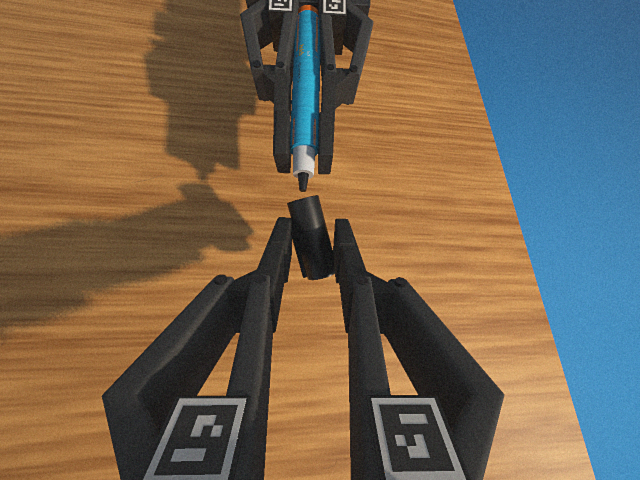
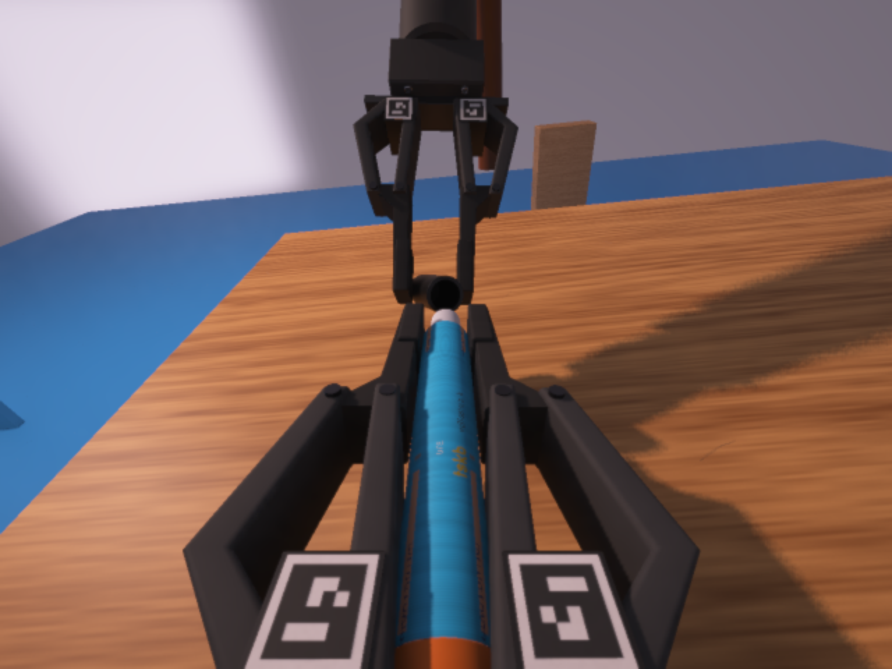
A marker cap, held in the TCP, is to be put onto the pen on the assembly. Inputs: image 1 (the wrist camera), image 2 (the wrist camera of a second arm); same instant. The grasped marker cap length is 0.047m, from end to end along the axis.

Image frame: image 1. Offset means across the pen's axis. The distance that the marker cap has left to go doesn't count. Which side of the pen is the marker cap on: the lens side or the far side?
the lens side
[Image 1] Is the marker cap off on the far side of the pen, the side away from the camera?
No
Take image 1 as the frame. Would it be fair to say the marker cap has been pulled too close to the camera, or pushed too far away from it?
pulled
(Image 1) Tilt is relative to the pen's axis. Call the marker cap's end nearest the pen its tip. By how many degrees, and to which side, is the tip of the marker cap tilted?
17° to the left
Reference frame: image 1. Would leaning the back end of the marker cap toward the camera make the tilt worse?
No
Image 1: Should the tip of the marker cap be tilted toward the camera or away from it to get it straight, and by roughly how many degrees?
Away from the camera, 19°
